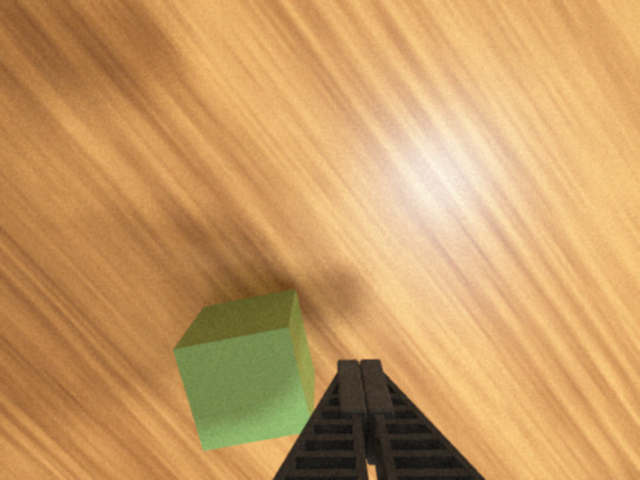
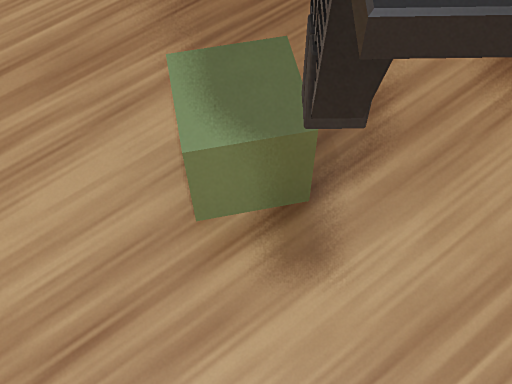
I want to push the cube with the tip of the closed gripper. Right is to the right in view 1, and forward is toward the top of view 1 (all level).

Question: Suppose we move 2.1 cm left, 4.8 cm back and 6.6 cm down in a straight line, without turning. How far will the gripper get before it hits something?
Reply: About 5.0 cm
